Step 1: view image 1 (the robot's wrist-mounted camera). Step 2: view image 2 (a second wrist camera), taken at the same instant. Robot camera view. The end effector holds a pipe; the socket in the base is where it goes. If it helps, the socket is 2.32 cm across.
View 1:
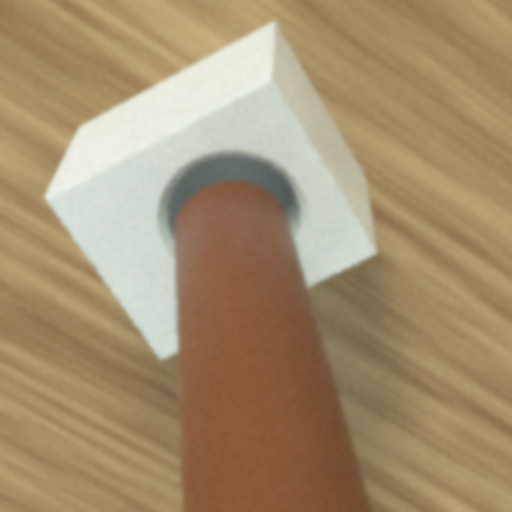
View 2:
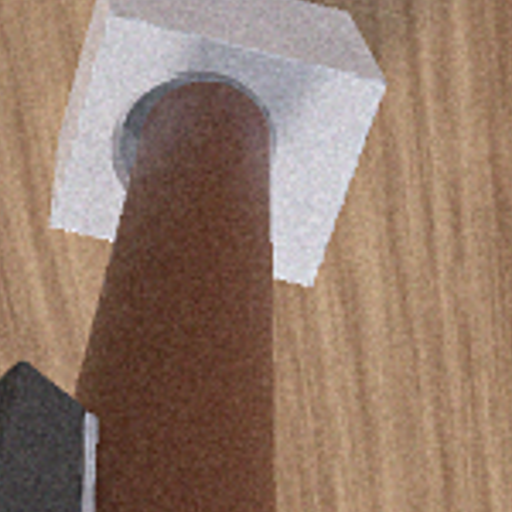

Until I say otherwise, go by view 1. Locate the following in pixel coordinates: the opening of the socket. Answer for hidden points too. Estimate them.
(233, 219)
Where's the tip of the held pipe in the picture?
(232, 235)
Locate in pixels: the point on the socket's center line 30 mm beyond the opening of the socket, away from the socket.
(223, 306)
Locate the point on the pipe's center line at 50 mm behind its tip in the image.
(256, 386)
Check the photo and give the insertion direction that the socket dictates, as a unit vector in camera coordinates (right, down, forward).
[-0.03, -0.39, 0.92]
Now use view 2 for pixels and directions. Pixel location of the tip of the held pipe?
(205, 142)
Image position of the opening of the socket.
(194, 147)
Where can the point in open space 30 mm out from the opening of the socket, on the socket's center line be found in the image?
(207, 241)
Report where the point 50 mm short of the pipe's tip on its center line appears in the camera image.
(186, 300)
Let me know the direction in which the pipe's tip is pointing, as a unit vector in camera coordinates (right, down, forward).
[0.07, -0.31, 0.95]
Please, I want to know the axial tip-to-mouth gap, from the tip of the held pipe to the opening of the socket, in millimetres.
1.4 mm
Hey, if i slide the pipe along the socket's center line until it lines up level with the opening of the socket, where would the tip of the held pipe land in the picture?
(205, 138)
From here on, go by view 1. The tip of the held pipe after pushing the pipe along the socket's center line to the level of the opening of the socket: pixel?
(232, 231)
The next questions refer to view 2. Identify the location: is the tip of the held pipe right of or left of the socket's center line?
Right
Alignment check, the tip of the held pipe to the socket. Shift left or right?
Left
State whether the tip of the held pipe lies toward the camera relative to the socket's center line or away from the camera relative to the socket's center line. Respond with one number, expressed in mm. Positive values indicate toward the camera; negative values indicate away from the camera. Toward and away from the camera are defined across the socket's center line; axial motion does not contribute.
1.2
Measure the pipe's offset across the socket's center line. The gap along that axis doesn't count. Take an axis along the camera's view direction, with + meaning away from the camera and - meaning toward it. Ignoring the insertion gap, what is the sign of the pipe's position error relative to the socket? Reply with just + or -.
-
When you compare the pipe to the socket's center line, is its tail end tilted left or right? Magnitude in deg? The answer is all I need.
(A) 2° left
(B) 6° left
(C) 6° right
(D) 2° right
B
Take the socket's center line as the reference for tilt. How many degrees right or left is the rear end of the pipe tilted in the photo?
6° left.
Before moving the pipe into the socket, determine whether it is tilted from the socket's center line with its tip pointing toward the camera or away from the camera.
Away
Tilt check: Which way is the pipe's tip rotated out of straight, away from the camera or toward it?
The tip is rotated 4° away from the camera.
